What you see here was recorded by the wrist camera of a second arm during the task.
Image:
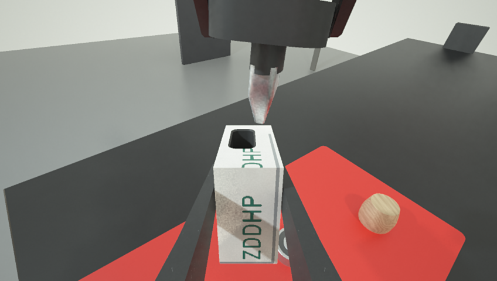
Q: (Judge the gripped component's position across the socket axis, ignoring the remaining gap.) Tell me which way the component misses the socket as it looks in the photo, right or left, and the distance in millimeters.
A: Right, 10 millimeters

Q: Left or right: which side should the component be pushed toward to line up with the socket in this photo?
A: left

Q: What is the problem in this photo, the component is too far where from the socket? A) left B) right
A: B

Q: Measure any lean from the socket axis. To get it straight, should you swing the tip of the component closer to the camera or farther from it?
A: closer

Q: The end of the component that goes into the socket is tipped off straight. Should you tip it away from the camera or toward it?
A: toward

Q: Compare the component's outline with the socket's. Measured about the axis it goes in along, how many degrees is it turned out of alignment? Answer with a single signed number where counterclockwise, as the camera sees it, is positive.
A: -12 degrees

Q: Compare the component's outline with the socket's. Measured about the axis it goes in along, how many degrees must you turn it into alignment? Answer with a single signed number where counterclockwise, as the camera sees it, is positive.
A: +12 degrees

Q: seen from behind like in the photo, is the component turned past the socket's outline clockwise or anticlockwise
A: clockwise

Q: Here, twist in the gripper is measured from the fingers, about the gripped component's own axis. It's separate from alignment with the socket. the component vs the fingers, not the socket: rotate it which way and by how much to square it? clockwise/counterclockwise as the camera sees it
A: counterclockwise, 12°

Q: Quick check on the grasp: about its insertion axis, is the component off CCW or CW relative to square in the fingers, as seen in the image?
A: CW

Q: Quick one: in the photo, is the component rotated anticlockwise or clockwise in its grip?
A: It's rotated clockwise in its grip.

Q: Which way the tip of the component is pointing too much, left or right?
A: It points too much to the left.

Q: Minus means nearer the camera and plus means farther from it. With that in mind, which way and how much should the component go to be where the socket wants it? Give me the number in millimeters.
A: +9 mm
